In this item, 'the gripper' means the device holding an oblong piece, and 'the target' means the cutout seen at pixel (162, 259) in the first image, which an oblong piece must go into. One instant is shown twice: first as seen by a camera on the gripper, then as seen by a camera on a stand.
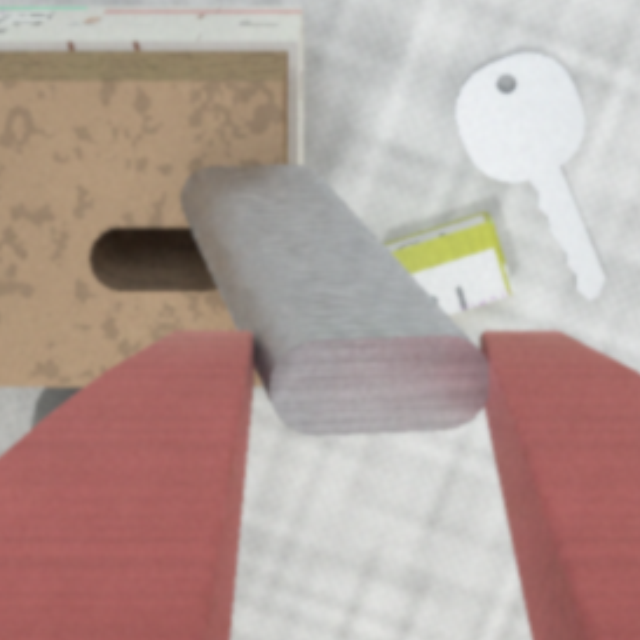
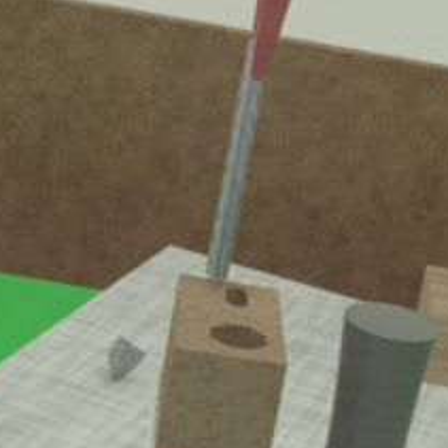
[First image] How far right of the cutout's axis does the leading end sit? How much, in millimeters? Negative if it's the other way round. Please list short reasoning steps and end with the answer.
Leading end at [254, 197], cutout at [162, 259]
Gap along the axis ≈ 3.6 mm
Pushed straight in, it lands at [255, 193]
Its miss has a component of 93.1 px right
Scale that way ≈ 7.27 px/mm
Offset = 93.1 / 7.27 = 12.8 mm
=> 12.8
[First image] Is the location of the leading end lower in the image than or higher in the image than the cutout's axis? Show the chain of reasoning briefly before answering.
Leading end at [254, 197], cutout at [162, 259]
Gap along the axis ≈ 3.6 mm
Pushed straight in, it lands at [255, 193]
Its miss has a component of 66.2 px up in the image
Scale that way ≈ 7.2 px/mm
Offset = 66.2 / 7.2 = 9.2 mm
=> Higher
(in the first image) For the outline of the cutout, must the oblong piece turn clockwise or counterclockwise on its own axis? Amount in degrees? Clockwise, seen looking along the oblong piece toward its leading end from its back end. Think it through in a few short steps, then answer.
Across its leading end, its midline runs from [181, 199] to [326, 195]
Matched to the cutout, that would run from [181, 199] to [326, 195]
So it's rolled about 0°
=> 0°
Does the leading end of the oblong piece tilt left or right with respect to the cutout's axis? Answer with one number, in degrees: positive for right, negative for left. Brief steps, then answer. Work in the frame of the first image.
Leading end at [254, 197]
50 mm back along its center line: [305, 273]
If it were straight, that would be at [239, 269]
The difference has a component of 65.7 px right
At about 8.96 px/mm, that's 65.7 / 8.96 = 7.3 mm
Its back end leans asin(7.3 / 50) = 8° that way, so its leading end points left
=> -8
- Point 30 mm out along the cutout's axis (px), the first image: [144, 305]
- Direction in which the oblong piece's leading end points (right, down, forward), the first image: [-0.15, -0.24, 0.96]
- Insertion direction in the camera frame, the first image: [0.00, -0.23, 0.97]
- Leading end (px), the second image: [216, 274]
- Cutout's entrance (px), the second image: [237, 297]
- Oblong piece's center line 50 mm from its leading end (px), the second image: [238, 157]
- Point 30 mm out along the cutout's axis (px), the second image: [249, 228]
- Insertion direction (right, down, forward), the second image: [-0.18, 0.97, 0.16]
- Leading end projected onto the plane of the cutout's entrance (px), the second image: [215, 282]
